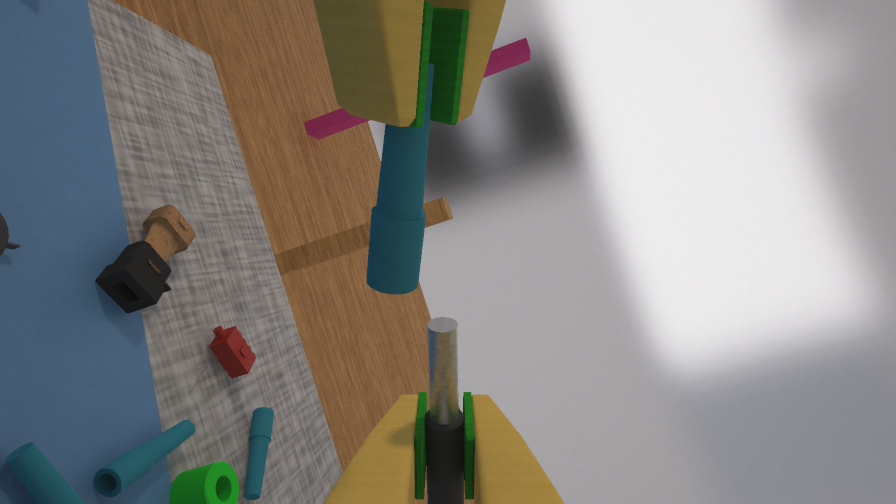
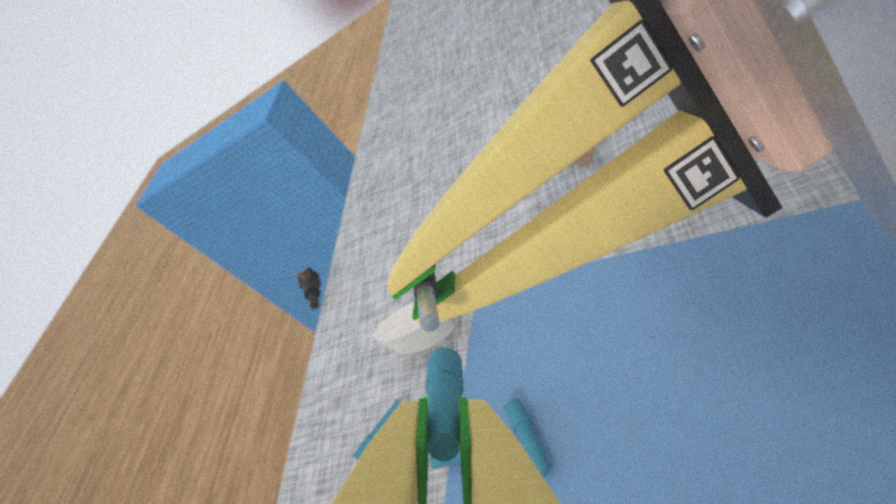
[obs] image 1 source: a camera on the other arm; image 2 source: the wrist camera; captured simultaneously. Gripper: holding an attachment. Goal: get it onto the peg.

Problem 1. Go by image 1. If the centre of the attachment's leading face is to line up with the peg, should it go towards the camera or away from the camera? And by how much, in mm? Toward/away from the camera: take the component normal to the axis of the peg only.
3.7 mm towards
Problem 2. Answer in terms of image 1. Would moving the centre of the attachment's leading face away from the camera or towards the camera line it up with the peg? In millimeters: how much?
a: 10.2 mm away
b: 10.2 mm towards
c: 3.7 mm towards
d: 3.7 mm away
c
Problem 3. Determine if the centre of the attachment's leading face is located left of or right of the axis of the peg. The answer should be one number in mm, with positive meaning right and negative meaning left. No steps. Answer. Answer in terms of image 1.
-9.8
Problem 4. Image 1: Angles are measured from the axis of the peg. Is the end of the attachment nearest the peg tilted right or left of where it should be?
left
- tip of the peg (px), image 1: [442, 324]
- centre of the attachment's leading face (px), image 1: [392, 283]
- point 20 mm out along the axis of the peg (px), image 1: [440, 230]
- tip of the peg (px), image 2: [429, 322]
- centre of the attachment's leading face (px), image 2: [444, 363]
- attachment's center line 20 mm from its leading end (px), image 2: [444, 396]
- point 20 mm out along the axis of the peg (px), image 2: [433, 356]
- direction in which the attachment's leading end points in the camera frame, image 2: [0.00, -0.23, 0.97]
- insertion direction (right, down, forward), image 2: [-0.09, -0.33, 0.94]
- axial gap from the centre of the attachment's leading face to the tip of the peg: 7.8 mm
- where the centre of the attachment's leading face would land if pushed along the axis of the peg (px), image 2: [442, 350]
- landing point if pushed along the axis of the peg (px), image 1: [394, 317]
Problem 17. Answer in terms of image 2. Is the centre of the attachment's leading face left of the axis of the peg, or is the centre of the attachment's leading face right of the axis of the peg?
right
